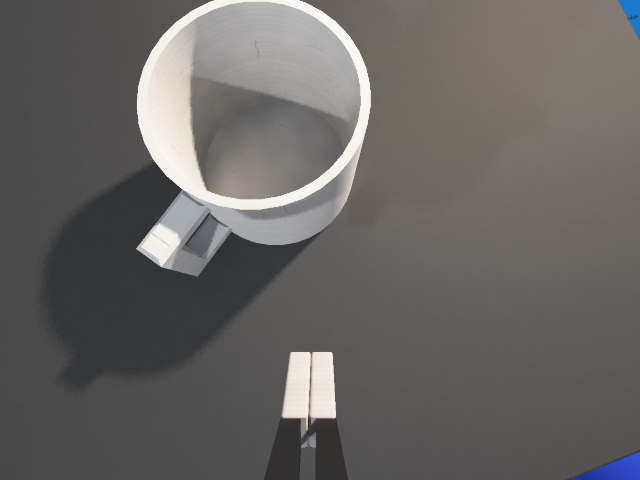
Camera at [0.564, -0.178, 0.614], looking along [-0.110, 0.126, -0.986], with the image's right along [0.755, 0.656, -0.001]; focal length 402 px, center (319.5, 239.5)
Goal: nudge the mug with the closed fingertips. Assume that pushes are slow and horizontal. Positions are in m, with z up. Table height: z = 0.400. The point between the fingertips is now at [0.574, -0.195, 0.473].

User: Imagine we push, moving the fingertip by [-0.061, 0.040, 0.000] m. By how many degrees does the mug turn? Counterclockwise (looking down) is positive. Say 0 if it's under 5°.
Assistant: 0

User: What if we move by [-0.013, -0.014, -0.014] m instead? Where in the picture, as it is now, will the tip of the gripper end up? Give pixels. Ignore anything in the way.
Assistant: [261, 365]

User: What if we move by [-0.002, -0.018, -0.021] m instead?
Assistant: [277, 389]
